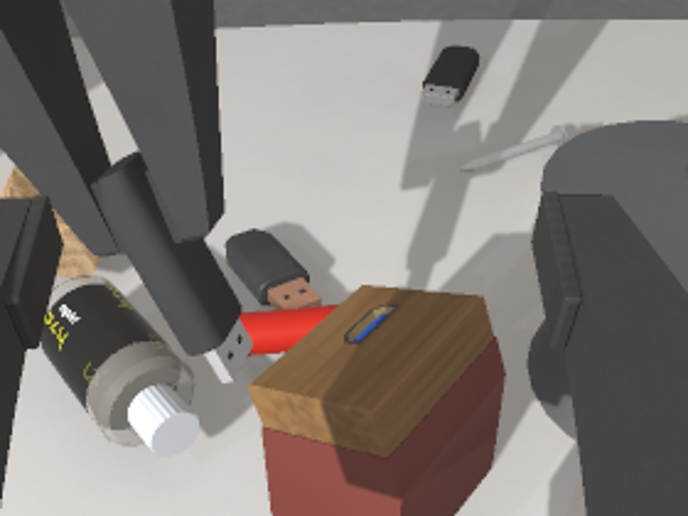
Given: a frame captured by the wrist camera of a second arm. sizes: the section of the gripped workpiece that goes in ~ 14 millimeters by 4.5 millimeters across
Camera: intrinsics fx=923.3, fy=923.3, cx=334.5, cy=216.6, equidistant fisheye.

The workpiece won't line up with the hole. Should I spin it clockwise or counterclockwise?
Spin it 24° clockwise.
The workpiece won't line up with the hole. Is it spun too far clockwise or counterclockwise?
It's spun 24° too far counterclockwise.
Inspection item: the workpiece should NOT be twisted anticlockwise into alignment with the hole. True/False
True
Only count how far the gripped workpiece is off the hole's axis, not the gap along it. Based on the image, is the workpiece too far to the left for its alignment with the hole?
Yes
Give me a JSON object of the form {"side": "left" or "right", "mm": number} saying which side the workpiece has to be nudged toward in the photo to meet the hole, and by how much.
{"side": "right", "mm": 30.5}
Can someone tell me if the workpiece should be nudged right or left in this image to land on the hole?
It should be nudged right.
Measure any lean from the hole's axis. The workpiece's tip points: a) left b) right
b
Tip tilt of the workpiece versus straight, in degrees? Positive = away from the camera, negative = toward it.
-4°
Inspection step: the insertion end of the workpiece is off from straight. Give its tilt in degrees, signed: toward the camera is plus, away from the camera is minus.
4°
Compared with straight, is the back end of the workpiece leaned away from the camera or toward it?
Away from the camera
